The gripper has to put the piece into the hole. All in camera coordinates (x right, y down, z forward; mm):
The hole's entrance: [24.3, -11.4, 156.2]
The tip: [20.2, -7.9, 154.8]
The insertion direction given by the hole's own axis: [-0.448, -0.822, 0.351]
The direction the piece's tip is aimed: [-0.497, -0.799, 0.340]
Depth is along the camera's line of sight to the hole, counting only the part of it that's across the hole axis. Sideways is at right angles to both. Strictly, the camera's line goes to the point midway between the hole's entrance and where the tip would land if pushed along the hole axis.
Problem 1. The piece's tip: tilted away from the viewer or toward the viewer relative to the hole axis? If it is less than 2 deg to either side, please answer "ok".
ok
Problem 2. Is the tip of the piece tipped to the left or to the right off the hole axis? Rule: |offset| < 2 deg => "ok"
Left
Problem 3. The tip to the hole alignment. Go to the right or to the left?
Right
